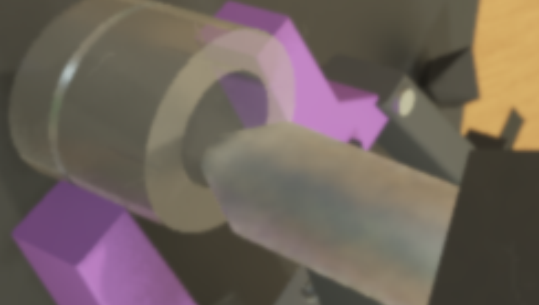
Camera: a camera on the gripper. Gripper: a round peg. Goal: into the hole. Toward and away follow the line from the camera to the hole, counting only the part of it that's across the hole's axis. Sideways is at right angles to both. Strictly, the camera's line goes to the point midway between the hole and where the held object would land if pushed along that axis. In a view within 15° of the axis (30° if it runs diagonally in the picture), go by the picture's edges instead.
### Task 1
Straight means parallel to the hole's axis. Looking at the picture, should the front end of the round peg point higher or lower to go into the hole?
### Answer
lower

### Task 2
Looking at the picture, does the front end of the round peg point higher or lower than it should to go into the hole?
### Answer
higher

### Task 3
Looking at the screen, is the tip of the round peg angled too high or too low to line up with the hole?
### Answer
Too high

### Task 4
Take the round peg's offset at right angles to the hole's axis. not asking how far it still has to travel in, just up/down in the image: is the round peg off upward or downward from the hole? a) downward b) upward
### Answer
a

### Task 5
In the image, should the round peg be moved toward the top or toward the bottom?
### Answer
Top

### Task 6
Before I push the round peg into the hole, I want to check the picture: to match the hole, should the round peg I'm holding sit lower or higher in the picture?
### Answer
higher

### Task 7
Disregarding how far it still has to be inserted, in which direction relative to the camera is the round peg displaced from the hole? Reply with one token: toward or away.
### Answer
toward

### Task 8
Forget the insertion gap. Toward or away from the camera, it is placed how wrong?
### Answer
Too much toward the camera

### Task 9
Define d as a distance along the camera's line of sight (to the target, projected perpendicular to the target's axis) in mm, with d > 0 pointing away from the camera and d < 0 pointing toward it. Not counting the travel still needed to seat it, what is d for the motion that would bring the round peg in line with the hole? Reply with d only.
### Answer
2.4

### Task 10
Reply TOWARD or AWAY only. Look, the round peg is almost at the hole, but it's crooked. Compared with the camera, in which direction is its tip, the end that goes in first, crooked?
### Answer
TOWARD

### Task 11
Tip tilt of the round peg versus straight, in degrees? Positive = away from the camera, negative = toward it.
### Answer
-3°
